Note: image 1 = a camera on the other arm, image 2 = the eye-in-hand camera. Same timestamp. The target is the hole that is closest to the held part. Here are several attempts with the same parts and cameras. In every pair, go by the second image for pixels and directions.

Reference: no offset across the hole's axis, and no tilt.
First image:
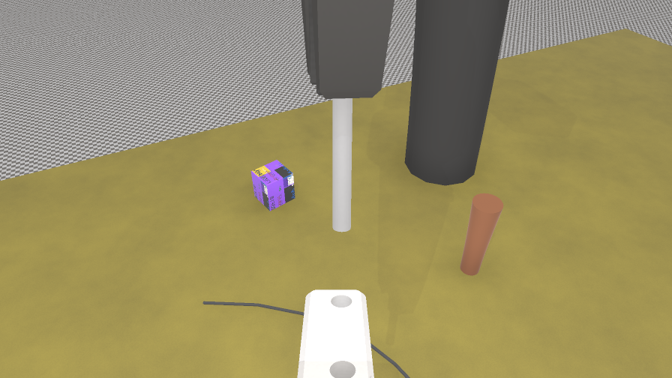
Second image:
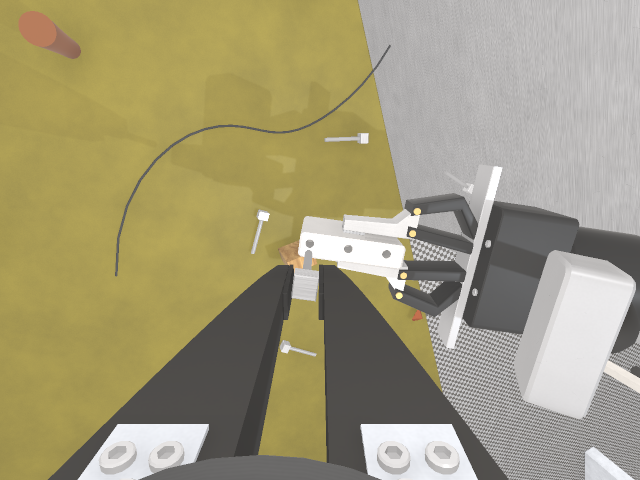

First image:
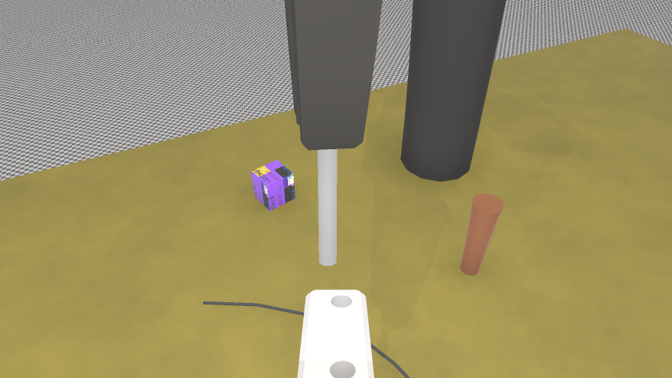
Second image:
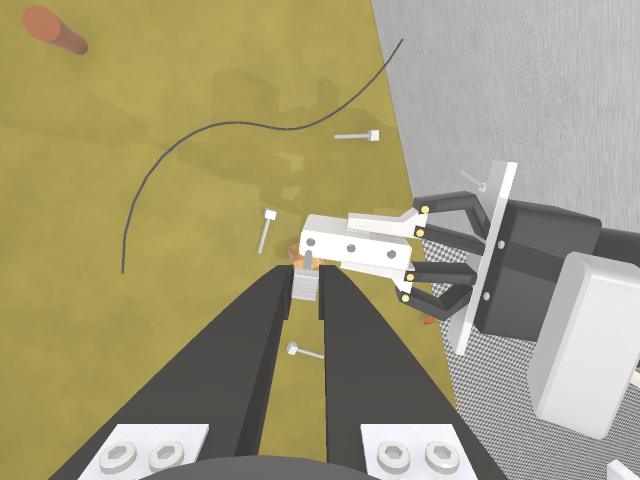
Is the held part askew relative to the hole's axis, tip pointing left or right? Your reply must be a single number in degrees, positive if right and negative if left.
-3
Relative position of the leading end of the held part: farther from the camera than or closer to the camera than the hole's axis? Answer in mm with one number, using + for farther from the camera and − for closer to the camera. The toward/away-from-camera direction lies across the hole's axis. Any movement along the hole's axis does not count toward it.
3.5
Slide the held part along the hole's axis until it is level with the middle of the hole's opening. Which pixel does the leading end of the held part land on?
(310, 247)
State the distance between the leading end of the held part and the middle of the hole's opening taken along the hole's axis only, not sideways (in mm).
12.2 mm

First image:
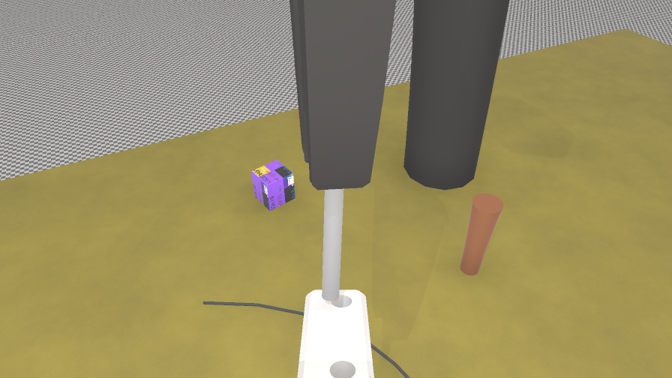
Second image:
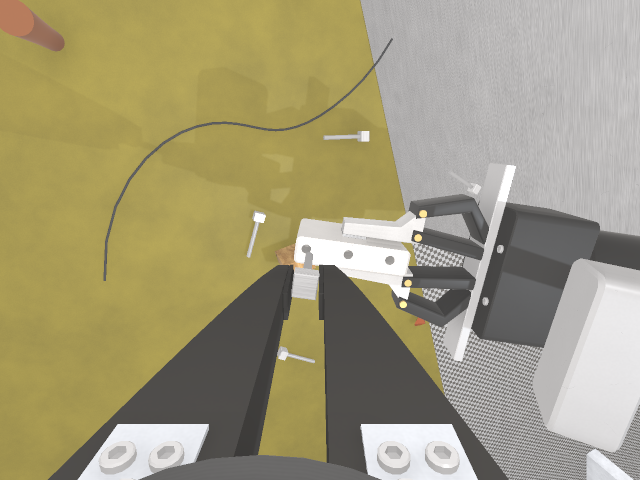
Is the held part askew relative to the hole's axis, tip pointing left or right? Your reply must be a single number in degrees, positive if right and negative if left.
1
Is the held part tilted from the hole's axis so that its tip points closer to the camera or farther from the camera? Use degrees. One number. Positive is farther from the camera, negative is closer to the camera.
2
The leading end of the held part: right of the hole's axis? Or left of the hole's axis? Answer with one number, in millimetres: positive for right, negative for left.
2.2
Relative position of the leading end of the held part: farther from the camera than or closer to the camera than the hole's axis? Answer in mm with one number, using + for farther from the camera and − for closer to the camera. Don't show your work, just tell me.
2.9
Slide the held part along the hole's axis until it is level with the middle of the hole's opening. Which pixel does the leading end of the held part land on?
(309, 254)
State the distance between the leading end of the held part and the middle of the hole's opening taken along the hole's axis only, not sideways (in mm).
3.1 mm
